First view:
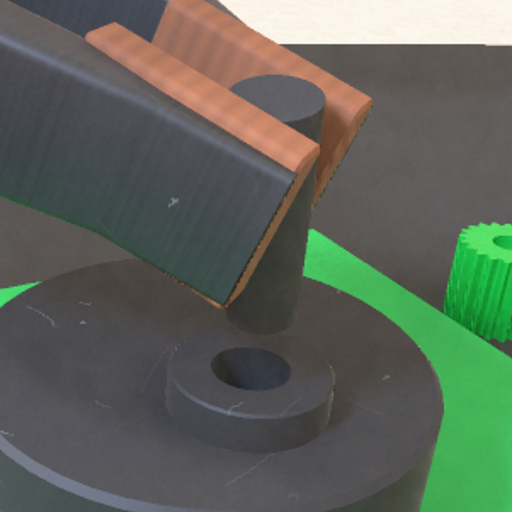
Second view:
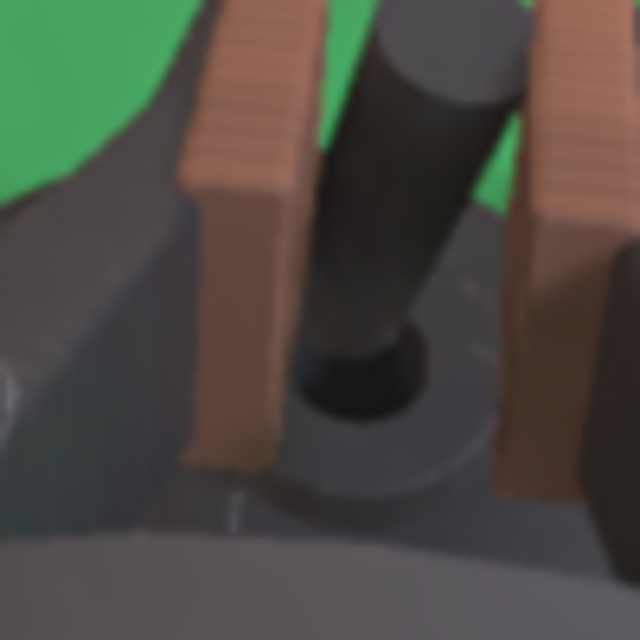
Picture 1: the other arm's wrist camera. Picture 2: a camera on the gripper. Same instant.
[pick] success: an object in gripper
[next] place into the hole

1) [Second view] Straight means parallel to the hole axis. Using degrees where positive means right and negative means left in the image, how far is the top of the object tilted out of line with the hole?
12°
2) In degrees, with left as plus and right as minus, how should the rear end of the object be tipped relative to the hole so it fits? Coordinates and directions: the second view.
+12°
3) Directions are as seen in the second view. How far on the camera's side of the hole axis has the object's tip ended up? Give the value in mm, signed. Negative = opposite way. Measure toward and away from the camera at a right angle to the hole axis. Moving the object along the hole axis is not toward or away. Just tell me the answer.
0
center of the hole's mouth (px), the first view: (251, 368)
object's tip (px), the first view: (261, 311)
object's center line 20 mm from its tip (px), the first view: (269, 191)
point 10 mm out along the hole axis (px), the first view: (258, 307)
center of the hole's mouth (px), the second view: (359, 361)
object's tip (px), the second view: (341, 301)
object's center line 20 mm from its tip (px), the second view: (408, 148)
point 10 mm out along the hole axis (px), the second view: (364, 292)
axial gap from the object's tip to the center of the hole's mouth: 9 mm
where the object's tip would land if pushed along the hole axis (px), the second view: (337, 359)
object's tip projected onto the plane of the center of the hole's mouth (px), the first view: (255, 362)
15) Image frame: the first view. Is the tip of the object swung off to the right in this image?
Yes.
